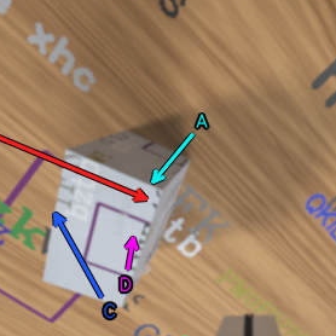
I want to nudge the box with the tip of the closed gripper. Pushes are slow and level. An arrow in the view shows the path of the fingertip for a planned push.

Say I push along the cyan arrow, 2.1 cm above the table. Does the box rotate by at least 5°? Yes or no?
No
